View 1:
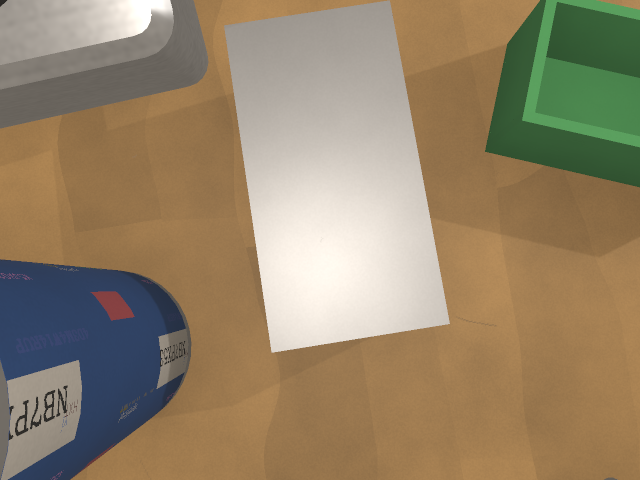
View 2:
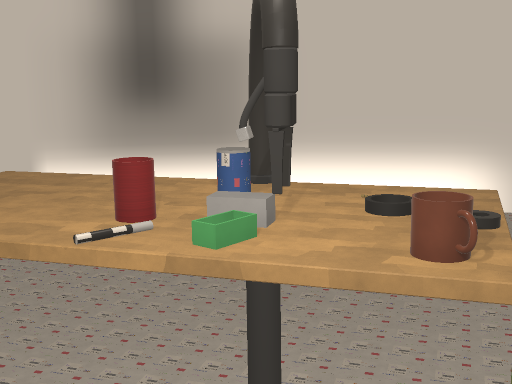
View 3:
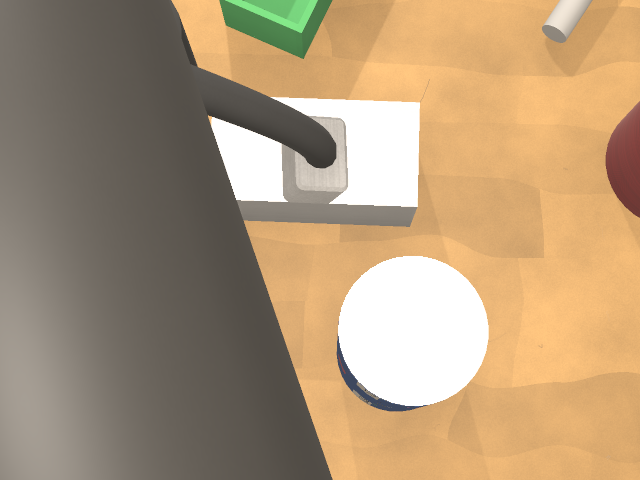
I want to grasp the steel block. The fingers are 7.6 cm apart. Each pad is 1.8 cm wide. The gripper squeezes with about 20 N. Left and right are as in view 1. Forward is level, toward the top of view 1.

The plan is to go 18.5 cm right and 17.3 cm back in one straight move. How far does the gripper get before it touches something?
All the way
